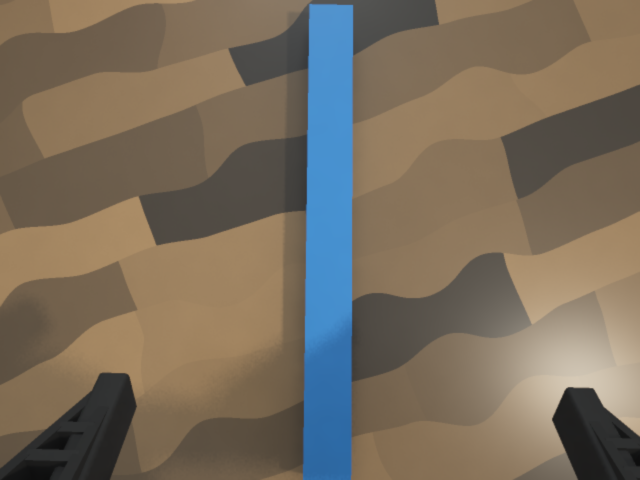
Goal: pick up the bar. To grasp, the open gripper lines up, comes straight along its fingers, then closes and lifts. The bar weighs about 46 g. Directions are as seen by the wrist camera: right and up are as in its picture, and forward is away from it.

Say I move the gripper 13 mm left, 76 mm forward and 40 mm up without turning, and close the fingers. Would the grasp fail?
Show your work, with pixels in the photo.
Open fingertips: (171, 233) and (438, 242)
Their height above the table: 12 mm
Way in: clear.
The fingers overlap it by 7 mm from their tips.
Width at the pads: 17 mm
Once gripped, the pads press on it head-on.
Weight: about 46 g
Center of mass: (328, 235)
The pads can hold that.
Answer: No.
